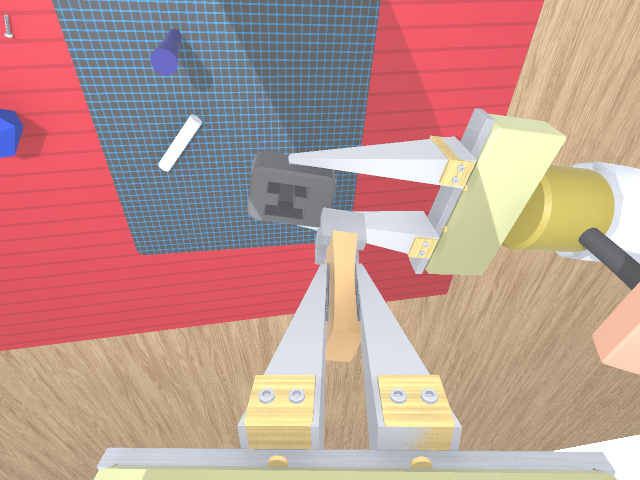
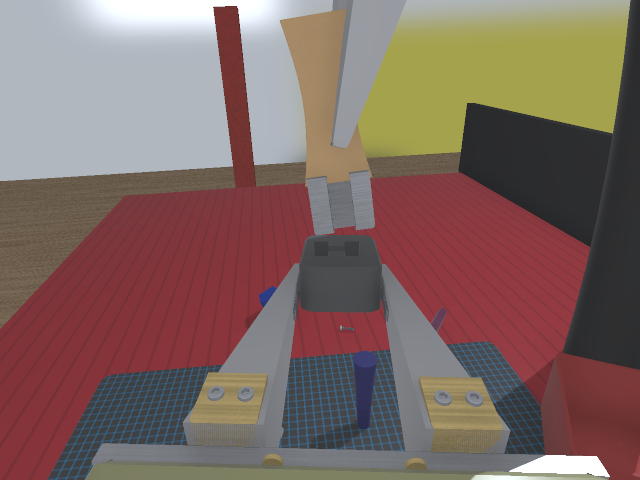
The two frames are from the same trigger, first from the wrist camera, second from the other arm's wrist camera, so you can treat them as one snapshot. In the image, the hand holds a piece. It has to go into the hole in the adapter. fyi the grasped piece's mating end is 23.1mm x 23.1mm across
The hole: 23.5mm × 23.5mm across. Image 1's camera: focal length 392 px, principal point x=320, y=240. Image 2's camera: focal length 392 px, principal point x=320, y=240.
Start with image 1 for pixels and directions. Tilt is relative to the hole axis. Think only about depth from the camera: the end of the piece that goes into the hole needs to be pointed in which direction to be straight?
Away from the camera
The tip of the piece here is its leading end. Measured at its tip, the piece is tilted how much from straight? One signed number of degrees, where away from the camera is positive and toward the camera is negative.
-7°
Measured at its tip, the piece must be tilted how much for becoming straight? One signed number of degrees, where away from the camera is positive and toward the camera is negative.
+7°
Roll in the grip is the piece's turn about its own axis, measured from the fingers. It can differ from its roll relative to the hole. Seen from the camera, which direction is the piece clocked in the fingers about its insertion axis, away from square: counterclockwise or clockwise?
clockwise
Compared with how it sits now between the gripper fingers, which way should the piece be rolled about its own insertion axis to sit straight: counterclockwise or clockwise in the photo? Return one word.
counterclockwise
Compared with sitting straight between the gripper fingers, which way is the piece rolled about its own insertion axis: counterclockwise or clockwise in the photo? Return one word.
clockwise
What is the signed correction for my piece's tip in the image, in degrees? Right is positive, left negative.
-3°
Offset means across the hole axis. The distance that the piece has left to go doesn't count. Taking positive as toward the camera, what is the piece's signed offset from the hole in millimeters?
-3.1 mm
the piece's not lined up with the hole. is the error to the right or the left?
to the right
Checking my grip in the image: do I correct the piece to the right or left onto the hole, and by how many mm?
Left, 30.5 mm
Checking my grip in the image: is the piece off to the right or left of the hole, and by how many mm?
Right, 30.5 mm
